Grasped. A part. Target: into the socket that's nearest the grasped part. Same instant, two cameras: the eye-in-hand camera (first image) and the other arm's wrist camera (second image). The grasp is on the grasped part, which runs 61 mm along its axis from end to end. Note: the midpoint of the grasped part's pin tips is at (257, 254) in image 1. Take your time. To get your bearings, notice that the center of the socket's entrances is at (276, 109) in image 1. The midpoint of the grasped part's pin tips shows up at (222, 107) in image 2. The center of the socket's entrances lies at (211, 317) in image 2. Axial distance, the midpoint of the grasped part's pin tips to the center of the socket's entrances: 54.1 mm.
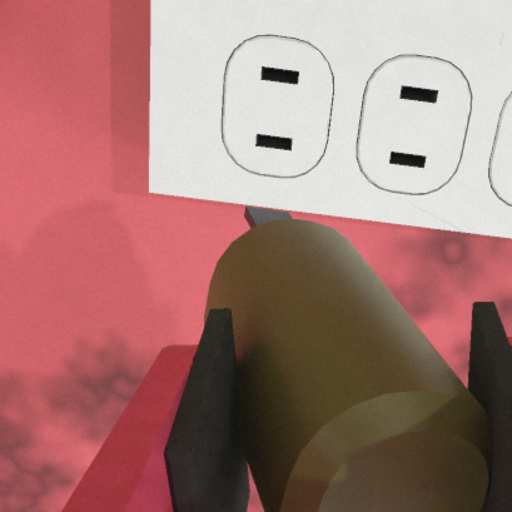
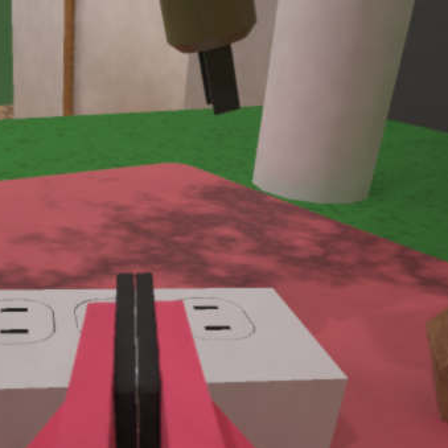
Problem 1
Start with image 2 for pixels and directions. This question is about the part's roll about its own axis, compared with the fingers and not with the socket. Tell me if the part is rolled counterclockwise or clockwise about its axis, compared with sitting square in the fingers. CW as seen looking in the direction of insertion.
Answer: clockwise
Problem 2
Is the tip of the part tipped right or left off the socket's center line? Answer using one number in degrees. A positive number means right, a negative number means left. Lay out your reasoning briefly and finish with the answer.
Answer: Tip at (222, 107)
20 mm back along its center line: (209, 20)
If it were straight, that would be at (234, 17)
The difference has a component of 24.2 px left
At about 4.28 px/mm, that's 24.2 / 4.28 = 5.7 mm
Its tail end leans asin(5.7 / 20) = 17° that way, so its tip points right
So: 17
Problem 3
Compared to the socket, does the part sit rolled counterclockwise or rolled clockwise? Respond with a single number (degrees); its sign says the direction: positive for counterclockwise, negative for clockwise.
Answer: -7
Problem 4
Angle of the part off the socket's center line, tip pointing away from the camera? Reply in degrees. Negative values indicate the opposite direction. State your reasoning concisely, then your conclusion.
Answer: If it were straight, the part would be seen about 82° from end-on
It's seen about 77° from end-on
Its tail end leans 82 - 77 = 5° closer to the camera, so its tip points farther from the camera
So: 5
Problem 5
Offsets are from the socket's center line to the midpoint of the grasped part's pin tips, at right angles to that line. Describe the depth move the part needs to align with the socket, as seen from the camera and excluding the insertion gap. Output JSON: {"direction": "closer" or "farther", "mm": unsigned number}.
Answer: {"direction": "closer", "mm": 8.2}
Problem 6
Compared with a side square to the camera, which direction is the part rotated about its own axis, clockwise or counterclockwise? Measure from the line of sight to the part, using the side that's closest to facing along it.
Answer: counterclockwise
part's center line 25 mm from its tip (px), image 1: (299, 333)
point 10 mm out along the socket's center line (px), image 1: (273, 121)
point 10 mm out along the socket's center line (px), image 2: (216, 284)
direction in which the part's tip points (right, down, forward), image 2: [0.24, 0.83, 0.51]
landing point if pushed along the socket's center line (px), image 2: (198, 303)
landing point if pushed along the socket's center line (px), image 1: (280, 156)
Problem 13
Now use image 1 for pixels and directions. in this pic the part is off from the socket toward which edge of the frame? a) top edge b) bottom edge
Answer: b
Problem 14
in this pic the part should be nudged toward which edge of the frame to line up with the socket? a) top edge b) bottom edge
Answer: a
